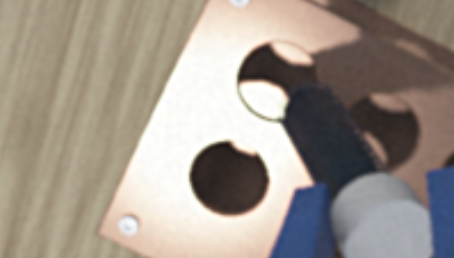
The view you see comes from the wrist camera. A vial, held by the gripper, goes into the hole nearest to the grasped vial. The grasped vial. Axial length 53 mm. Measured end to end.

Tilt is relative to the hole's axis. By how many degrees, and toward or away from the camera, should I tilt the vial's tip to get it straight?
2.4 degrees, away from the camera.
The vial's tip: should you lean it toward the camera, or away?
away
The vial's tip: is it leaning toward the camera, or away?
toward
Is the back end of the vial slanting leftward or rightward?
It slants rightward.
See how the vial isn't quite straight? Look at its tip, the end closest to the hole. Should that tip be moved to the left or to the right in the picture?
Right
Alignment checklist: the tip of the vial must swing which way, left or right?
right
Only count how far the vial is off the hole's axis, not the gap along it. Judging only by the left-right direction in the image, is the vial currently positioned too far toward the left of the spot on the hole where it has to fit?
No
